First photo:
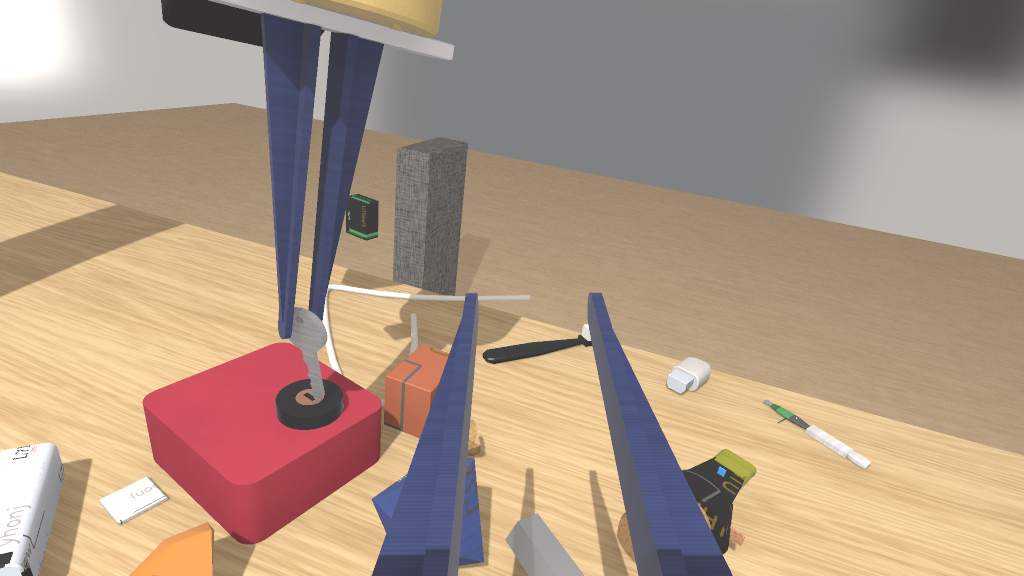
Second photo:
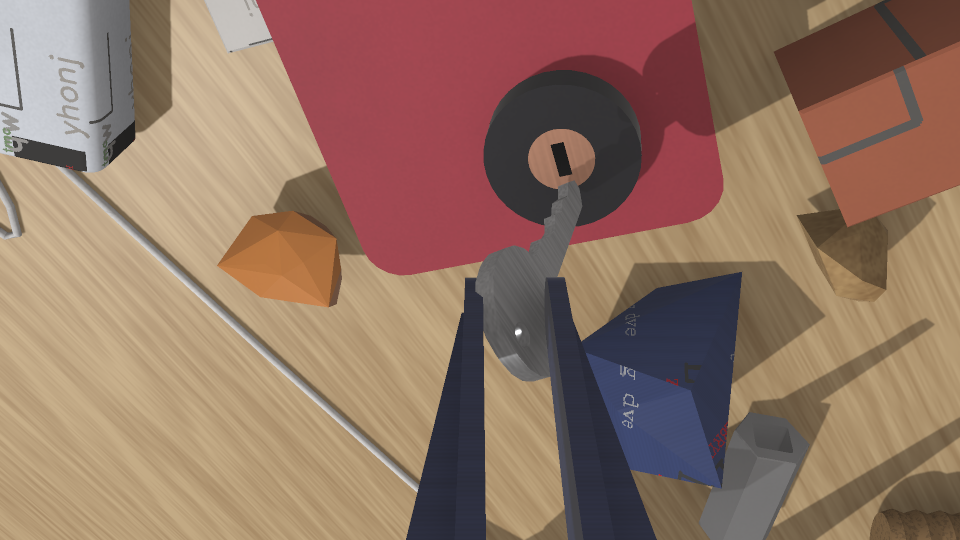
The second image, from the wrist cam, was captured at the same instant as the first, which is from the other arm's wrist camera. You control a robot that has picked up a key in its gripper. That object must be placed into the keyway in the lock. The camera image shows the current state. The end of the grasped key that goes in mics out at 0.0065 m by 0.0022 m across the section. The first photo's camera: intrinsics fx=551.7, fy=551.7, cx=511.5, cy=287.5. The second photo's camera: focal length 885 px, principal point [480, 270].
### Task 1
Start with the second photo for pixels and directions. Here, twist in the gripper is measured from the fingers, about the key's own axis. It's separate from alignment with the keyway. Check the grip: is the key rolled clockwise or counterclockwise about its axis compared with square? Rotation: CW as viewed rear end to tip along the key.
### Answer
Counterclockwise
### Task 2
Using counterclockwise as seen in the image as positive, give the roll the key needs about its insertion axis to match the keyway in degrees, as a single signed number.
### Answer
-15.1
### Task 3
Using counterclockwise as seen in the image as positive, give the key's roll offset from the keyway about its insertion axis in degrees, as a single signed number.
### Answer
15.1
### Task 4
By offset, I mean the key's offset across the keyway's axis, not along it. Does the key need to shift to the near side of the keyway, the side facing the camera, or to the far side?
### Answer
near
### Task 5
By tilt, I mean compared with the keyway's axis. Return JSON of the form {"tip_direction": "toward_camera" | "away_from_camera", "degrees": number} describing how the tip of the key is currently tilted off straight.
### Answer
{"tip_direction": "toward_camera", "degrees": 2.9}
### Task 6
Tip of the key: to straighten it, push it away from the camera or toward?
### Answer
Away
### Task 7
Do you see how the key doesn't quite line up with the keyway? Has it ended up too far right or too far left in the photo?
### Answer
It's ended up too far right.
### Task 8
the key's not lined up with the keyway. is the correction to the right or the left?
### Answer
to the left
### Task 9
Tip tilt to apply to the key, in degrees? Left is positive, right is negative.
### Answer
+8.1°
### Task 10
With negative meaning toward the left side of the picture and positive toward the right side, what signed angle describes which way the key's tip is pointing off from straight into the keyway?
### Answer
+8.1°
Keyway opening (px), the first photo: [309, 396]
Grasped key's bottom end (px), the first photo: [318, 399]
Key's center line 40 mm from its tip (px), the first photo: [304, 328]
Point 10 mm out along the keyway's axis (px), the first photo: [309, 378]
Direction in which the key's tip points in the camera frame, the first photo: [-0.03, 0.85, 0.53]
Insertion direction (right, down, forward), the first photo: [-0.12, 0.90, 0.42]
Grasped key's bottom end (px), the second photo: [571, 186]
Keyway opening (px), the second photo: [561, 159]
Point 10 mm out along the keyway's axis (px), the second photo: [558, 184]
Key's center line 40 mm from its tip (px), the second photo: [522, 315]
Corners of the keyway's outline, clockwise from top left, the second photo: [550, 144], [563, 141], [572, 174], [559, 176]
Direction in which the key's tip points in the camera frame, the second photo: [0.27, -0.57, 0.78]
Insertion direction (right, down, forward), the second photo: [0.13, -0.55, 0.83]
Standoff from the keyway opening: 1.2 mm
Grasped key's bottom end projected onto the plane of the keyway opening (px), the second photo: [572, 183]
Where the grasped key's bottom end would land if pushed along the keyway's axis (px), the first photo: [318, 401]
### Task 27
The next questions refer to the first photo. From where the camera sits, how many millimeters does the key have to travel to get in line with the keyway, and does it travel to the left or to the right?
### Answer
3.7 mm, to the left
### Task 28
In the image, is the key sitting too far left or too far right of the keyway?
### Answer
Right
